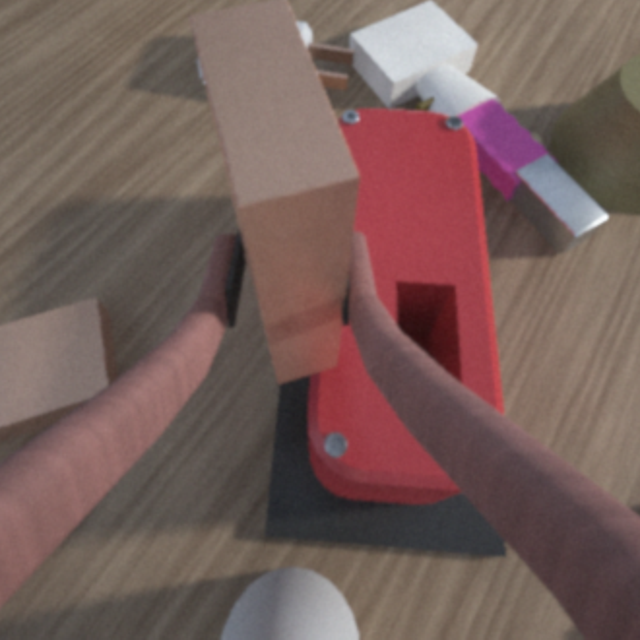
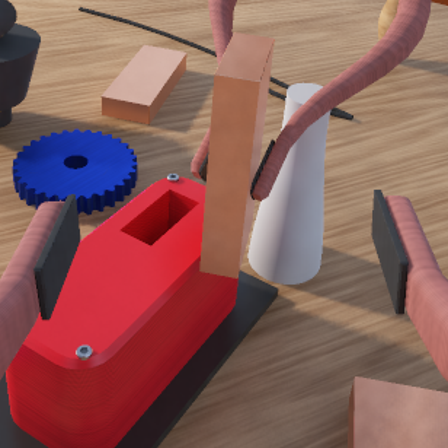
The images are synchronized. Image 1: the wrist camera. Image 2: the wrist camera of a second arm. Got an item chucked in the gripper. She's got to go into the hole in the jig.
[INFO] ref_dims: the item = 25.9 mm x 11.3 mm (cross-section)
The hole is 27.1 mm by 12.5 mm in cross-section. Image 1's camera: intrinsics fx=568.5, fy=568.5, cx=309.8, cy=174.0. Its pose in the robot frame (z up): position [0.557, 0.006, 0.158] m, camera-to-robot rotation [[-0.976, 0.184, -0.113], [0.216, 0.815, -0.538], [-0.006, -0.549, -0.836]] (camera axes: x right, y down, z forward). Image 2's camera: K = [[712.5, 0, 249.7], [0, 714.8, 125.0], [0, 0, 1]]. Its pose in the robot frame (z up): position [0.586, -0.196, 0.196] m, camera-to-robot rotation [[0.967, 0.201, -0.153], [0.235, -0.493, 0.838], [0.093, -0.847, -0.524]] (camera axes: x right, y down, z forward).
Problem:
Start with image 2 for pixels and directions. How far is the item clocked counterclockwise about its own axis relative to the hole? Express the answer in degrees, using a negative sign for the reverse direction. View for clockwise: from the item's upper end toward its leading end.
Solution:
20.7
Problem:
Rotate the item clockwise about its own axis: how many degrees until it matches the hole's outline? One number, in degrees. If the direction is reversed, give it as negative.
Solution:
20.7
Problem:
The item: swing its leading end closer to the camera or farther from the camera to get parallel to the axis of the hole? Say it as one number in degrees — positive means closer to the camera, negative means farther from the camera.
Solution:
0.0
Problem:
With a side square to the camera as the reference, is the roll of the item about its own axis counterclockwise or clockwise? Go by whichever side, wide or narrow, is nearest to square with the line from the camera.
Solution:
clockwise
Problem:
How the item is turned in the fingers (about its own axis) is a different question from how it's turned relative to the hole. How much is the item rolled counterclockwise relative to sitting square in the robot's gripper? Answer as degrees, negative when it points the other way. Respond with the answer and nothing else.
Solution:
15.6
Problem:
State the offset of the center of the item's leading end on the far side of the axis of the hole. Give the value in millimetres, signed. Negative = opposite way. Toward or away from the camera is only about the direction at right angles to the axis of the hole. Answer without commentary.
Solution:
-18.0
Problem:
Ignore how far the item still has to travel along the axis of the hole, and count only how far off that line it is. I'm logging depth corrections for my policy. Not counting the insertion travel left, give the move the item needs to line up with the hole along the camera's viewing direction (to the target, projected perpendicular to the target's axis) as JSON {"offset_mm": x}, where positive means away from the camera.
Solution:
{"offset_mm": 18.0}
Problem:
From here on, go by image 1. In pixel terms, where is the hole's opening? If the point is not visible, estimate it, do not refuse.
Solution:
[428, 347]
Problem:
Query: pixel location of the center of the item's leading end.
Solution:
[289, 310]
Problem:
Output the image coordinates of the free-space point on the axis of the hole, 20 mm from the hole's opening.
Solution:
[448, 312]
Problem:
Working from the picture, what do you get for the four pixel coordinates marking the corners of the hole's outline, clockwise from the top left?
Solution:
[396, 280], [455, 284], [465, 423], [397, 418]
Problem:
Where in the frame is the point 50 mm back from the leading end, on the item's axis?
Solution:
[274, 169]
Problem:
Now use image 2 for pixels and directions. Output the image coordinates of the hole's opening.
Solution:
[160, 216]
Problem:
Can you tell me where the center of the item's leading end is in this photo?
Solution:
[227, 246]
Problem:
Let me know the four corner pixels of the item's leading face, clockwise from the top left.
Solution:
[217, 217], [252, 223], [237, 279], [199, 271]
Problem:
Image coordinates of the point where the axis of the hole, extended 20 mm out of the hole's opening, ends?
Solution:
[162, 166]
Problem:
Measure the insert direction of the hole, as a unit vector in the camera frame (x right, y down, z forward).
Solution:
[-0.09, 0.85, 0.52]
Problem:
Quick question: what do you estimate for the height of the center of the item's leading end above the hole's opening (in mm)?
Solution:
4.4 mm
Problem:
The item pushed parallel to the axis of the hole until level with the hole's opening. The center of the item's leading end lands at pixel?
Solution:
[226, 257]
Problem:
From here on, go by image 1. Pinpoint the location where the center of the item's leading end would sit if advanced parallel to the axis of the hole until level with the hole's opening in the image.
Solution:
[290, 318]
